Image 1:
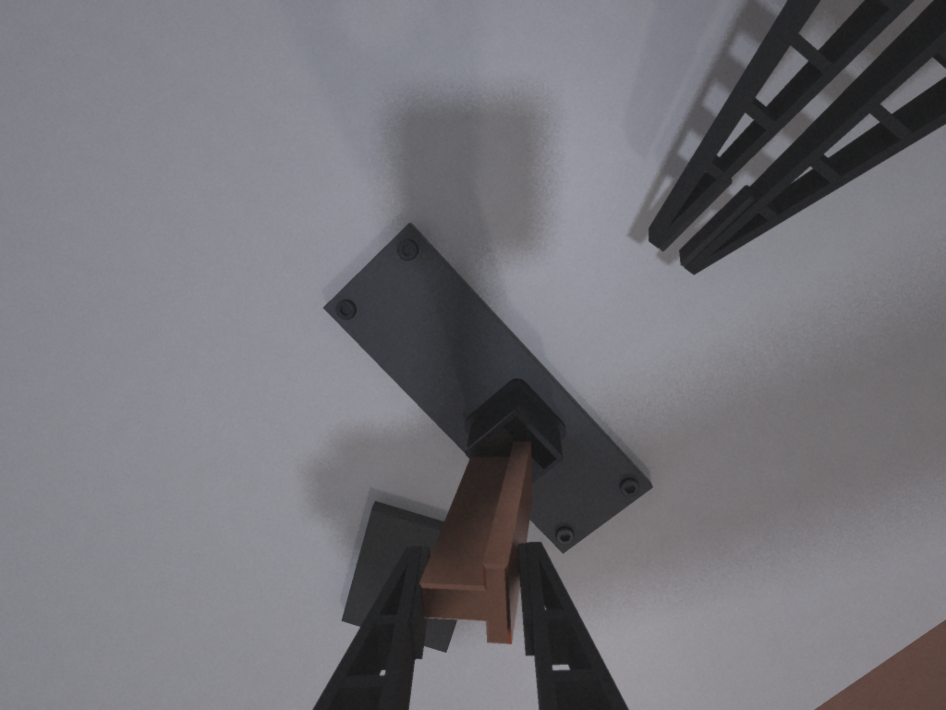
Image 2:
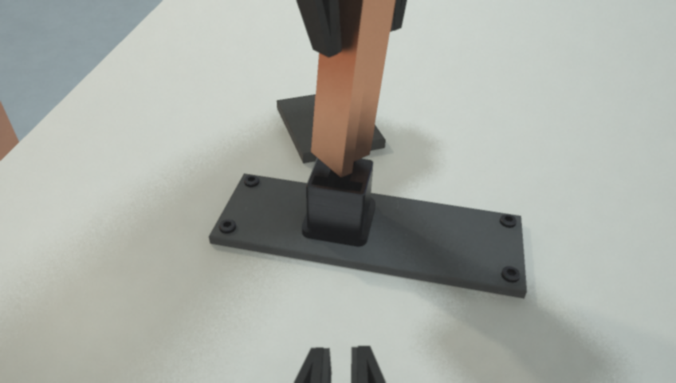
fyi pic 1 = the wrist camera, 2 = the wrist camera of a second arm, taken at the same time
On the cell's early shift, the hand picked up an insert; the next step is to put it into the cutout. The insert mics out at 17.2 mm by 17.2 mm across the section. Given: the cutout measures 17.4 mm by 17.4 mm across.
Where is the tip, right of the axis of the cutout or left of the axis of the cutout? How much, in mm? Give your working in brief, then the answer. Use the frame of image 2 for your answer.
Tip at (344, 158), cutout at (340, 172)
Gap along the axis ≈ 3.5 mm
Pushed straight in, it lands at (344, 166)
Its miss has a component of 3.4 px right
Scale that way ≈ 2.79 px/mm
Offset = 3.4 / 2.79 = 1.2 mm
So: right, 1.2 mm

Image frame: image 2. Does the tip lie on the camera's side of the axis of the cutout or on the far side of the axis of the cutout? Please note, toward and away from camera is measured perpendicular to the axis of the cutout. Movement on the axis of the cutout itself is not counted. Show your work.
Image 2: tip at (344, 158), cutout at (340, 172)
Image 1: tip at (501, 468), cutout at (513, 456)
Let g be the gap along the axis, d the offset away from image 2's camera, and s the offset to the right in image 2
s ≈ 1.2 mm
In image 2 it looks 5.2 mm out along the axis: 0.78 g + 0.62 d = 5.2
In image 1 it looks -3.2 mm across the axis (right is positive): -0.57 d - 0.82 s = -3.2
Solving: g = 3.6 mm, d = 3.9 mm
So: far side

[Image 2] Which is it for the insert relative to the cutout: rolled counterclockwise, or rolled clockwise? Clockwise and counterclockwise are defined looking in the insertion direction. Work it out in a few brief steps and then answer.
Across its tip, its midline runs from (327, 165) to (361, 151)
Matched to the cutout, that would run from (340, 171) to (348, 146)
So it's rolled about 40° clockwise
So: clockwise

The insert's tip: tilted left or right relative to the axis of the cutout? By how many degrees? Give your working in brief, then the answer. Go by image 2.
Tip at (344, 158)
50 mm back along its center line: (362, 21)
If it were straight, that would be at (349, 22)
The difference has a component of 12.6 px right
At about 3.38 px/mm, that's 12.6 / 3.38 = 3.7 mm
Its back end leans asin(3.7 / 50) = 4° that way, so its tip points left
So: left, 4°

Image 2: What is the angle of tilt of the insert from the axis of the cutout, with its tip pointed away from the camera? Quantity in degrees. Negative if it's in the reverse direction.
-1
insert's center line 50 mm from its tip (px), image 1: (474, 568)
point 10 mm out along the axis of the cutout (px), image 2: (341, 149)
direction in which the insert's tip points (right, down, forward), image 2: [-0.09, 0.77, 0.63]
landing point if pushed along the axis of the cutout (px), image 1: (502, 463)
